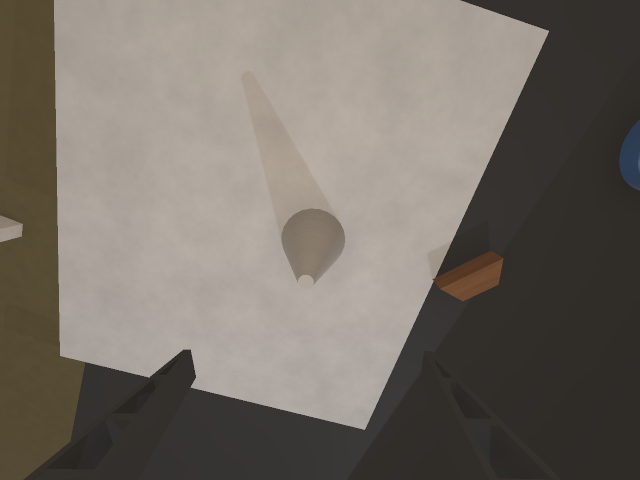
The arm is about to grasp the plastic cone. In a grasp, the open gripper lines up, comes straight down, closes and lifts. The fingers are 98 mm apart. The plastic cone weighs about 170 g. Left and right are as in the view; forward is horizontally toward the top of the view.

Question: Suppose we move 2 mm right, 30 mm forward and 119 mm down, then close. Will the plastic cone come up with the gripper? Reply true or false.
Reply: false

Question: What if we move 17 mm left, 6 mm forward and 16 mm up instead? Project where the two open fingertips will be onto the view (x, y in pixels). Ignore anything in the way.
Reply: (124, 381) and (389, 384)

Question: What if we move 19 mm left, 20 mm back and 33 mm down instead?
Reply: (194, 348) and (365, 349)

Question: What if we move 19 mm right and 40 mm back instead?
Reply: (244, 433) and (453, 436)

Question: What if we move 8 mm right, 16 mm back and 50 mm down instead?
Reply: (247, 326) and (405, 326)

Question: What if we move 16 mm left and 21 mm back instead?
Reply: (164, 399) and (379, 402)

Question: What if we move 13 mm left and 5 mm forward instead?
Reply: (162, 354) and (392, 355)

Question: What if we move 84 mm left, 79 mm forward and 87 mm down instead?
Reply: (114, 165) and (261, 163)

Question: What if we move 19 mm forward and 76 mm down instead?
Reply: (242, 257) and (387, 257)
